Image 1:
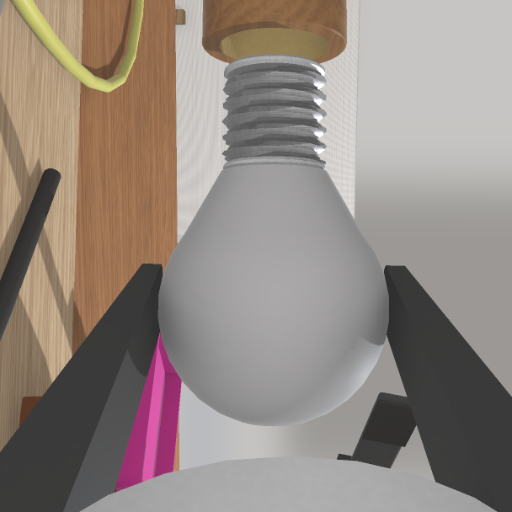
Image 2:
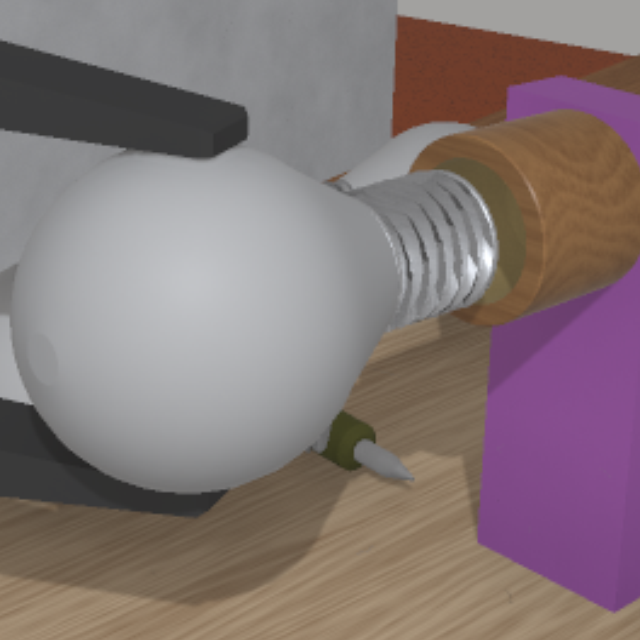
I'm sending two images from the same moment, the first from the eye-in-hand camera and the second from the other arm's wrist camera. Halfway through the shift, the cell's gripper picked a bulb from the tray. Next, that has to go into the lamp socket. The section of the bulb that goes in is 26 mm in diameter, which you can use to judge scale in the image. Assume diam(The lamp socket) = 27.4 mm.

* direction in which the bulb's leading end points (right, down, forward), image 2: [0.69, -0.19, 0.70]
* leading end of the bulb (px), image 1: (274, 69)
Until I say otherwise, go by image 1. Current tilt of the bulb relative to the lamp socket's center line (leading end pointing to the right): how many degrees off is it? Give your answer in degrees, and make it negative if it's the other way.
0
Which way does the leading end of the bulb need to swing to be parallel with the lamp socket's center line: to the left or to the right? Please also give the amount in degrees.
0°
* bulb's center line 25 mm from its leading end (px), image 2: (348, 267)
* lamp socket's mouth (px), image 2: (469, 231)
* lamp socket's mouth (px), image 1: (274, 47)
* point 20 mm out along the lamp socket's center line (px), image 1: (273, 126)
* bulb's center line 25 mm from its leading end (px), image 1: (274, 168)
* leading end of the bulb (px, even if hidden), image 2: (448, 237)
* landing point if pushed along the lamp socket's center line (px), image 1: (274, 47)
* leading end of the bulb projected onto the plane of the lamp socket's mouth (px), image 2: (469, 230)
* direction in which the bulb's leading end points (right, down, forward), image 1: [0.01, -1.00, 0.10]
